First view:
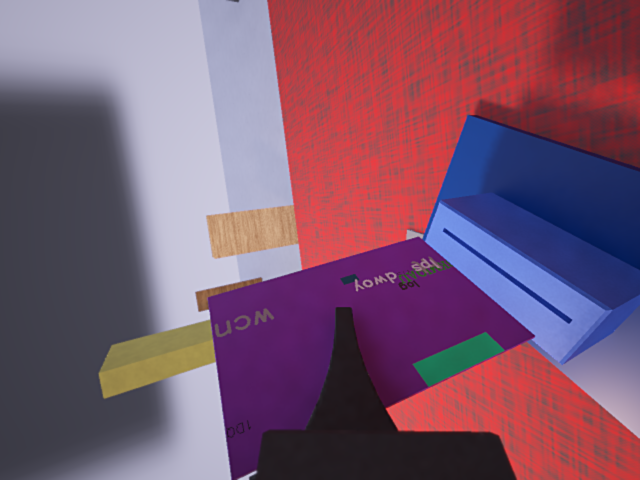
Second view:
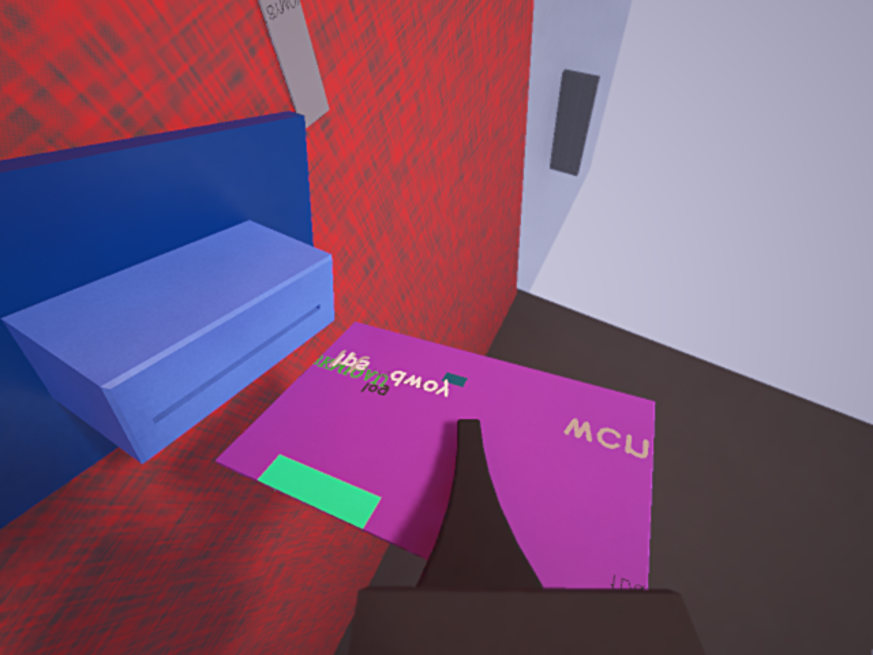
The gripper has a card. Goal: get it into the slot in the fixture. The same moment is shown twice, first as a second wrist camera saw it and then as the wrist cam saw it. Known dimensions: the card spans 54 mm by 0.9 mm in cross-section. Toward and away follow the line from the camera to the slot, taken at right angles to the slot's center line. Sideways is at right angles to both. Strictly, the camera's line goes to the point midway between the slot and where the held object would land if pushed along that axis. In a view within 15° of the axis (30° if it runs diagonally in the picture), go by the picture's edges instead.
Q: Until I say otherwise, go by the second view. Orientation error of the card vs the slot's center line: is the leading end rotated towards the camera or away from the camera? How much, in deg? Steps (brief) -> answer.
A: If it were straight, the card would be seen about 59° from end-on
It's seen about 54° from end-on
Its back end leans 59 - 54 = 5° towards the camera, so its leading end points away from the camera
Final answer: away, 5°
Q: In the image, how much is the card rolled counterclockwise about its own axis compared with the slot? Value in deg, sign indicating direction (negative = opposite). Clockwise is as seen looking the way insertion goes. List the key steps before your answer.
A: Across its leading end, its midline runs from (220, 456) to (352, 325)
Matched to the slot, that would run from (219, 453) to (352, 327)
So it's rolled about 2° counterclockwise
Final answer: 2
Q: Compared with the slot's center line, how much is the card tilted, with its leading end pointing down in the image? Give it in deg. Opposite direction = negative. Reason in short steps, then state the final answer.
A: Leading end at (297, 379)
50 mm back along its center line: (476, 440)
If it were straight, that would be at (466, 472)
The difference has a component of 32.3 px up in the image
At about 4.6 px/mm, that's 32.3 / 4.6 = 7.0 mm
Its back end leans asin(7.0 / 50) = 8° that way, so its leading end points down in the image
Final answer: 8
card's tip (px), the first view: (466, 277)
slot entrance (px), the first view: (496, 267)
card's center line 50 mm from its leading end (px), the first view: (338, 323)
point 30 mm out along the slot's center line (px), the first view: (439, 285)
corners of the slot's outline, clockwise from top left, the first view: (444, 227), (571, 319), (568, 323), (443, 231)
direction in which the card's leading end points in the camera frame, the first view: [0.92, -0.23, 0.31]
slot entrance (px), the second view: (251, 354)
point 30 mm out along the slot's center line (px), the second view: (337, 401)
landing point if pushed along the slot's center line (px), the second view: (251, 354)
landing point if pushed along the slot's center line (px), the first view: (496, 267)
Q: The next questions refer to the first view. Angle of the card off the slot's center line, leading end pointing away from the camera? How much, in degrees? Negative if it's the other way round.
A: -9
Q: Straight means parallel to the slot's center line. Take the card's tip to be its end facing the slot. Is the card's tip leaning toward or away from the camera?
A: It's leaning toward the camera.
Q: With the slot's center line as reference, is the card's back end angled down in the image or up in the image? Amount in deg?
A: down, 2°
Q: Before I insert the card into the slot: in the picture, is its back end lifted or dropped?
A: Dropped
